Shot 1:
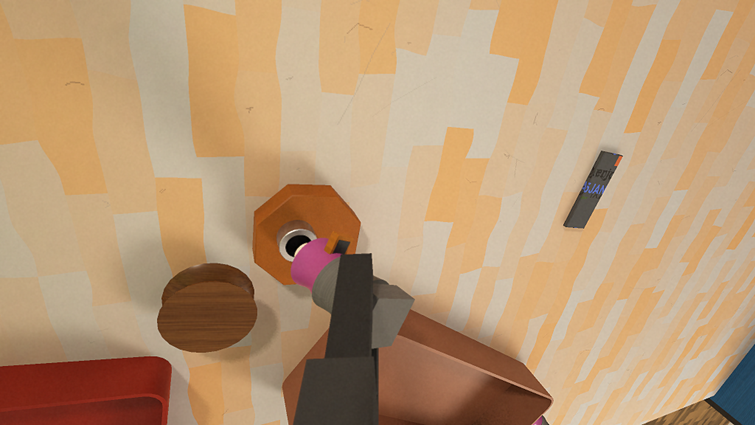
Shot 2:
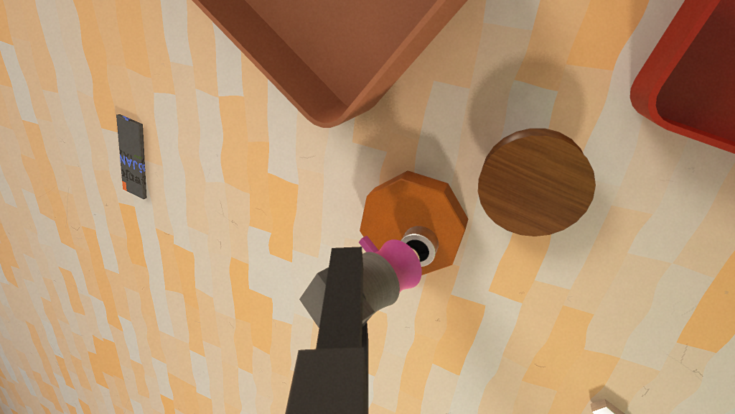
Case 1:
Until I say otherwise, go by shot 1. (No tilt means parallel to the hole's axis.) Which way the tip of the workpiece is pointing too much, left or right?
It points too much to the left.
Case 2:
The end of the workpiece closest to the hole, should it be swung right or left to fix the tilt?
It should be swung right.
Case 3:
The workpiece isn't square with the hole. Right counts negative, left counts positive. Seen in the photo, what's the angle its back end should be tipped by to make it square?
20.5°
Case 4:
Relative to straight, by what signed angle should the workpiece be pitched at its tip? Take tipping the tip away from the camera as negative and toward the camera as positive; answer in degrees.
-6.3°
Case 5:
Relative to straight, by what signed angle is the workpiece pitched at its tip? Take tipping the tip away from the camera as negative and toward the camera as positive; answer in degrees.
+6.3°
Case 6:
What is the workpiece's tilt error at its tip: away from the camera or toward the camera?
The tip is off by 6.3° toward the camera.
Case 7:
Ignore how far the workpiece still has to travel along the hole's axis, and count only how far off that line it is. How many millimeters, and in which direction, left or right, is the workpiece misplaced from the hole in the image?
1.6 mm, right
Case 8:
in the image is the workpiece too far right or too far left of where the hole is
too far right
